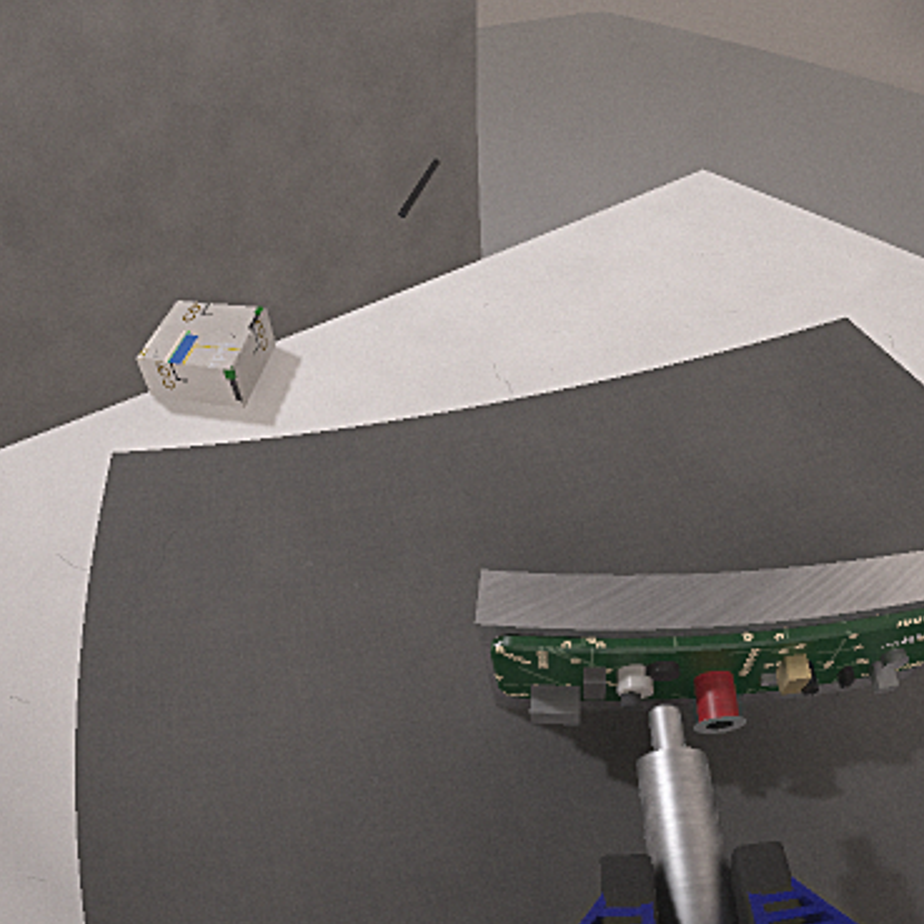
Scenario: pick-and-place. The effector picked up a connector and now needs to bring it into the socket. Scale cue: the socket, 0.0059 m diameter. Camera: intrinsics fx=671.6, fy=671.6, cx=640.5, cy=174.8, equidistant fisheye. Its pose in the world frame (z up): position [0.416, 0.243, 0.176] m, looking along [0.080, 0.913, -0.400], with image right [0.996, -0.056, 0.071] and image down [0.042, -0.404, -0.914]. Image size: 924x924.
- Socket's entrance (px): (719, 725)
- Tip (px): (663, 709)
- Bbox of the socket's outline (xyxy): [705, 720, 733, 729]
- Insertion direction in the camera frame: [-0.06, -0.40, 0.91]
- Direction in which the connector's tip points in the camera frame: [-0.10, -0.30, 0.95]
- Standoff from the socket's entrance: 4.0 mm
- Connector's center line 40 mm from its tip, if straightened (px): (683, 915)
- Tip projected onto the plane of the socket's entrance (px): (662, 690)
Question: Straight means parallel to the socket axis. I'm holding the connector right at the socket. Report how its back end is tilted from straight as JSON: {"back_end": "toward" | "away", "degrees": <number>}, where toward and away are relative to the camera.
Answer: {"back_end": "toward", "degrees": 6}
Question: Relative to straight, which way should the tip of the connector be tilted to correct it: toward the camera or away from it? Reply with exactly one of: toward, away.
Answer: toward
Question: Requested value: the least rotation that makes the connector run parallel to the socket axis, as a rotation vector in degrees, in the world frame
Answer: [6, 0, -2]
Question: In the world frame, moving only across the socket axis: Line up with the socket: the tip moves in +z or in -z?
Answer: -z
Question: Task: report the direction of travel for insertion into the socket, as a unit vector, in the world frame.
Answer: [0.00, 1.00, 0.00]
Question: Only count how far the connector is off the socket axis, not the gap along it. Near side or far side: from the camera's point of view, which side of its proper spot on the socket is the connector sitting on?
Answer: Near side
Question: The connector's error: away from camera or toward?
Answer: Toward the camera.
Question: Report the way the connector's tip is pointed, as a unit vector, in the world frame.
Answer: [-0.03, 0.99, -0.11]
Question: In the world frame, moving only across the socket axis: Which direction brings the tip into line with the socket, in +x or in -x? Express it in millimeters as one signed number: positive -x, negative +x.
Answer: -14.4
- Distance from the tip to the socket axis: 27.7 mm
